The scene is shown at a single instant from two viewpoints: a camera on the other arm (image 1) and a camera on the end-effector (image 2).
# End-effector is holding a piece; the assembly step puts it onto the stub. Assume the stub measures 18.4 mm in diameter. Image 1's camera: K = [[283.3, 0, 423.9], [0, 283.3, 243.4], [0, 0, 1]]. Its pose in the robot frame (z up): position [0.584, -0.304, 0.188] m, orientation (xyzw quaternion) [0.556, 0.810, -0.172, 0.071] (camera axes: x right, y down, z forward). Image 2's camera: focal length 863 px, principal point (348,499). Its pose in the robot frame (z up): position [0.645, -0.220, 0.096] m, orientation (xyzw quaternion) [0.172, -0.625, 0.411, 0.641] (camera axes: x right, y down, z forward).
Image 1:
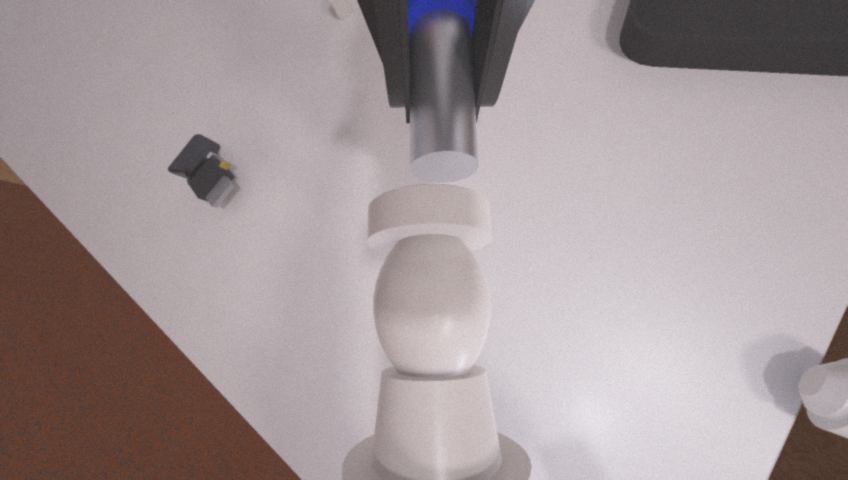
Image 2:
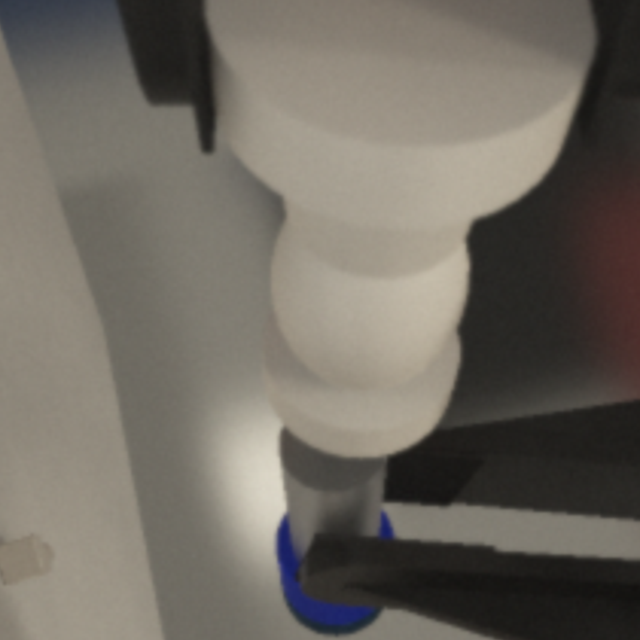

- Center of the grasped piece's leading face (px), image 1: (428,210)
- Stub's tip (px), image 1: (444,168)
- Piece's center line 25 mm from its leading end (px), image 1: (431,315)
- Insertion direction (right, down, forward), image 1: [-0.02, -0.98, 0.20]
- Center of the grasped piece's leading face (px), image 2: (357,376)
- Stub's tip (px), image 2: (333,443)
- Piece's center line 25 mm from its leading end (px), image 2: (370,269)
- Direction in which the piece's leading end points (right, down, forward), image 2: [-0.06, 0.43, 0.90]
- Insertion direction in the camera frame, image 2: [-0.01, 0.43, 0.90]
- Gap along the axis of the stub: 13 mm
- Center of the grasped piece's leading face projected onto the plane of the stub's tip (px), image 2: (356,419)
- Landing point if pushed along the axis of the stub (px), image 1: (427,161)

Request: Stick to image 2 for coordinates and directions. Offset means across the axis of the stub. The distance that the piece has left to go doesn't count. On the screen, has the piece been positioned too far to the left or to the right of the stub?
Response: It has been positioned too far to the right.

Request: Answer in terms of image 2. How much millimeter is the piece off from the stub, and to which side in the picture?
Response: 4 mm to the right

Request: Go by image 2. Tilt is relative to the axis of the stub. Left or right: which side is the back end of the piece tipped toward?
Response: Right

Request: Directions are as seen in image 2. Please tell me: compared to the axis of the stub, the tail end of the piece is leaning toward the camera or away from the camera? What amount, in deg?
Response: 0°

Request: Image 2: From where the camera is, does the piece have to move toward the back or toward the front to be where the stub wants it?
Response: front

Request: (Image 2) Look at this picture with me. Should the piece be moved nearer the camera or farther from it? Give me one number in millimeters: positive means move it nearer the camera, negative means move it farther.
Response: +5 mm

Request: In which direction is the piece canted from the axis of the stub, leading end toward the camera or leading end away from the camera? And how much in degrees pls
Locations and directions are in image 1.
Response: 3° away

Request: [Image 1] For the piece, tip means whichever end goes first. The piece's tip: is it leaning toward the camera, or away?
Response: away
